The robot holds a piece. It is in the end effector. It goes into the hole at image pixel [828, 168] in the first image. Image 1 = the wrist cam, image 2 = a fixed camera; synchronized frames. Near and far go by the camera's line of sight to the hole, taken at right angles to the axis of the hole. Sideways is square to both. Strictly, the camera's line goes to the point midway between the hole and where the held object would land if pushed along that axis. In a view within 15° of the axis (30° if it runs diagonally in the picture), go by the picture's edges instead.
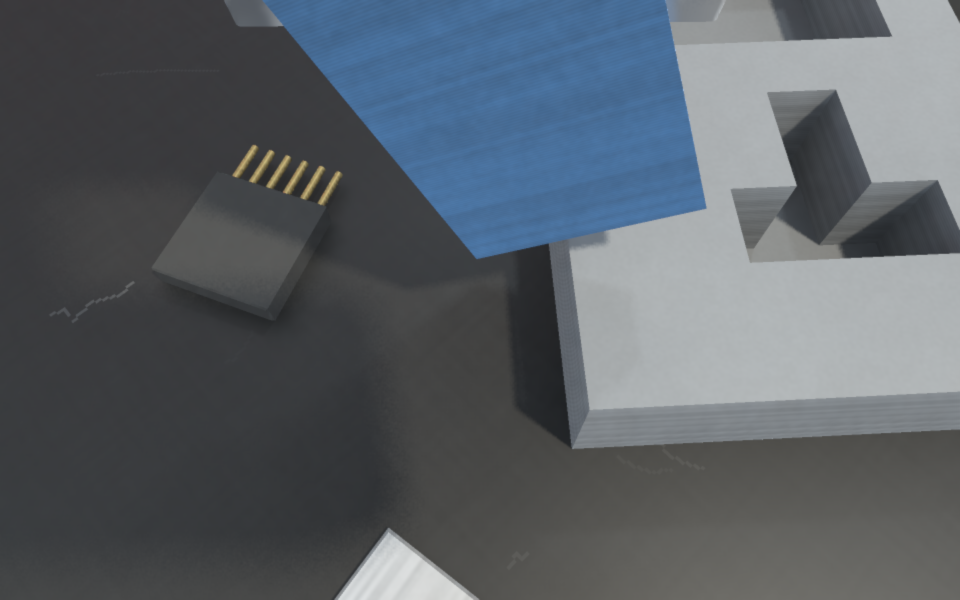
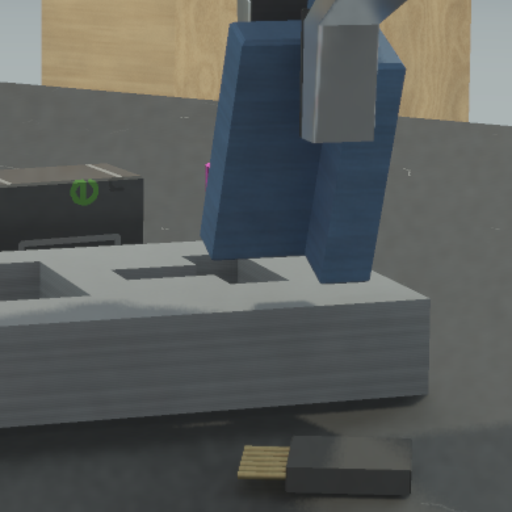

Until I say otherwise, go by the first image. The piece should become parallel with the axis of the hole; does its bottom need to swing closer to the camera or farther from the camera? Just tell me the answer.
Closer
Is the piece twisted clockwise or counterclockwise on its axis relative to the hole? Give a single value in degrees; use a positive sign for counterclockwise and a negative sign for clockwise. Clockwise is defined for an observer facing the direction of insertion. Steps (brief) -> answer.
Across its bottom, its midline runs from (483, 171) to (682, 119)
Matched to the hole, that would run from (483, 174) to (681, 115)
So it's rolled about 2° clockwise
So: -2
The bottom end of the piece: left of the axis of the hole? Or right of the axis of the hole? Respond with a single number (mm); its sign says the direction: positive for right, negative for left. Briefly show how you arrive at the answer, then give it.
Bottom at (577, 146), hole at (828, 168)
Gap along the axis ≈ 12.0 mm
Pushed straight in, it lands at (567, 199)
Its miss has a component of 223.3 px left
Scale that way ≈ 6.78 px/mm
Offset = 223.3 / 6.78 = 32.9 mm
So: -32.9
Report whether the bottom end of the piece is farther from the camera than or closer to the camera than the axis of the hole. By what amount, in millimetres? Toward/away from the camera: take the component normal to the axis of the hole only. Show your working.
The first image: bottom at (577, 146), hole at (828, 168)
The second image: bottom at (276, 247), hole at (191, 270)
Let g be the gap along the axis, d the offset away from the first image's camera, and s the offset to the right in the first image
s ≈ -32.9 mm
In the first image it looks -12.6 mm out along the axis: 0.71 g + 0.69 d + 0.14 s = -12.6
In the second image it looks 16.4 mm across the axis (right is positive): -0.98 d + 0.21 s = 16.4
Solving: g = 11.9 mm, d = -23.8 mm
So: Closer, 23.8 mm
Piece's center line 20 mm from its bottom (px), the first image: (529, 36)
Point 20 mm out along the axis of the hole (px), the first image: (900, 69)
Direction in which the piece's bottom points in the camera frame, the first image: [0.38, 0.42, 0.82]
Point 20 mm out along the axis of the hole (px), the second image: (192, 175)
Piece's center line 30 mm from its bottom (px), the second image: (296, 113)
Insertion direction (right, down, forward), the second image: [-0.02, 0.99, 0.10]
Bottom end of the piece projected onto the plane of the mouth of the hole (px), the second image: (275, 307)
